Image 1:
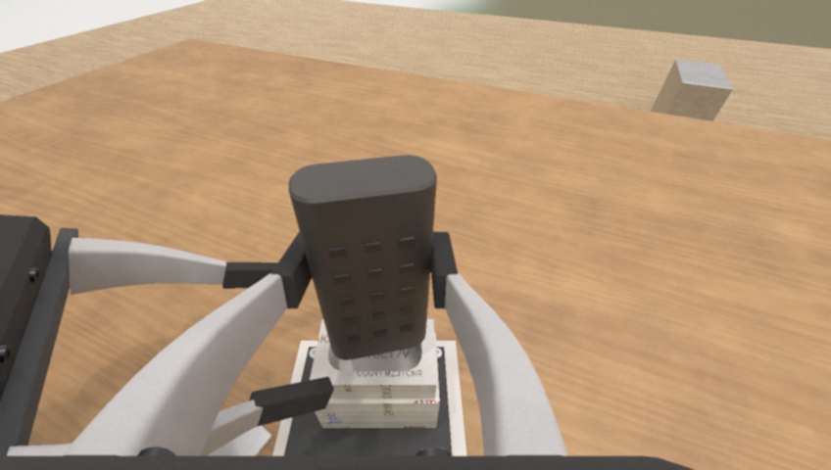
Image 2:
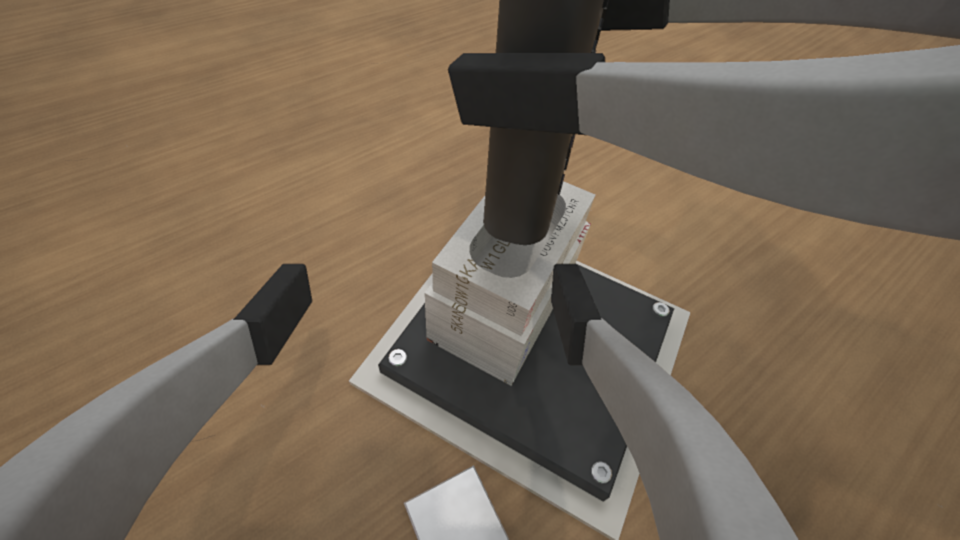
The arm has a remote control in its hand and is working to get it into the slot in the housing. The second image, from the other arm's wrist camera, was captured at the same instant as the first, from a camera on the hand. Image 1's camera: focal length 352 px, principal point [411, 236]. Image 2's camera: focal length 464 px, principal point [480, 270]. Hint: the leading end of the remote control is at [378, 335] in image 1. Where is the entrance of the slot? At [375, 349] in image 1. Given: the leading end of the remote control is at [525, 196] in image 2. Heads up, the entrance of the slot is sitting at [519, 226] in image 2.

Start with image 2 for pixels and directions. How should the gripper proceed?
Roll the remote control 13 degrees clockwise, as seen from its upper end. Shift the remote control 2.4 mm towards the camera. Then push it straight in.
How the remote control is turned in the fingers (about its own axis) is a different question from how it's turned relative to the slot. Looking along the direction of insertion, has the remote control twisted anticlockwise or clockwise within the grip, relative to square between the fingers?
anticlockwise
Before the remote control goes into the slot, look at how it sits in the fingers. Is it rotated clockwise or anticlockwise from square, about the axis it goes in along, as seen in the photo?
It's rotated anticlockwise from square.
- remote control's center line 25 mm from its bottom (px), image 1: [375, 301]
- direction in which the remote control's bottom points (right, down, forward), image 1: [-0.01, 0.74, 0.67]
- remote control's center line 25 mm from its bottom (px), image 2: [536, 129]
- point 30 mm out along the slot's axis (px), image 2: [534, 155]
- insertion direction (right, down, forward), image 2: [-0.07, 0.59, 0.80]
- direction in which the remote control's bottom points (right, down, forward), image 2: [-0.05, 0.61, 0.79]
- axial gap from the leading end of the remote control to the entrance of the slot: 11.5 mm
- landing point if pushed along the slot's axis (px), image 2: [520, 220]
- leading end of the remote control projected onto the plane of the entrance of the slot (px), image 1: [380, 347]
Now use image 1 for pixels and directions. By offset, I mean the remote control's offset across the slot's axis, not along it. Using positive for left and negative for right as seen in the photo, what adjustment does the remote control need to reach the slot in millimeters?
+2.4 mm
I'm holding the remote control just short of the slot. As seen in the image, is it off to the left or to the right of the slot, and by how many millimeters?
To the right, 2.4 mm
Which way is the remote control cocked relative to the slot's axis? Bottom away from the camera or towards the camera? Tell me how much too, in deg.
2 degrees towards
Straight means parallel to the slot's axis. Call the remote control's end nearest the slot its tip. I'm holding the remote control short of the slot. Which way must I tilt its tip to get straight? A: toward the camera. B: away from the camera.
B
